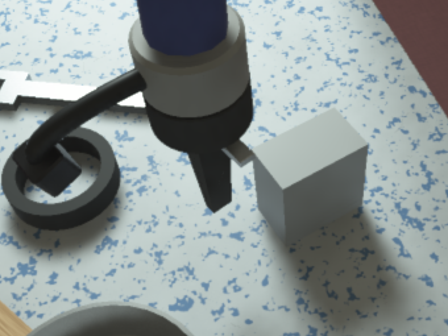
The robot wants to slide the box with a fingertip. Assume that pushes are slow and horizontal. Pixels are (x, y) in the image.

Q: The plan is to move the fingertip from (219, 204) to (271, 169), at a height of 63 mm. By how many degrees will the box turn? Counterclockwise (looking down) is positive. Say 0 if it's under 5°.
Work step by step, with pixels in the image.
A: In the image, it goes mostly right.
The center of mass is at (310, 178). Projected to the push's height, it's at (309, 163).
The push's line passes above the center of mass.
Pushing right, above the center of mass, turns it clockwise.
Answer: -7
